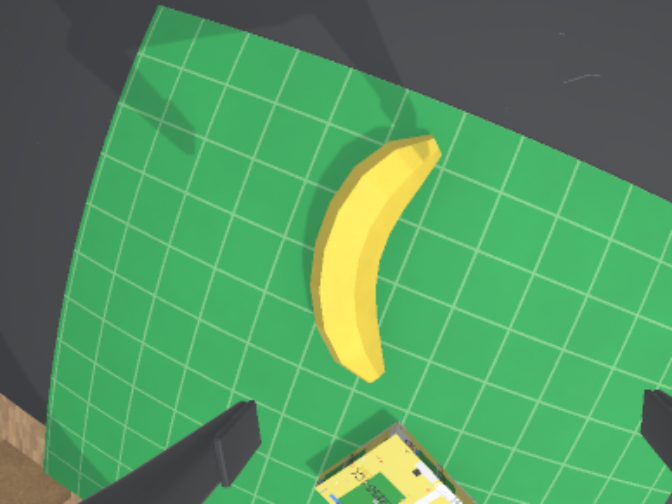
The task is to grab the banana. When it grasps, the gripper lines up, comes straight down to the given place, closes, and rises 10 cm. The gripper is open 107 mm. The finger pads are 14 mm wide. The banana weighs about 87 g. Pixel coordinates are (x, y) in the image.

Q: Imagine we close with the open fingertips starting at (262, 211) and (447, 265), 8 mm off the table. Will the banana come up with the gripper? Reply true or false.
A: true
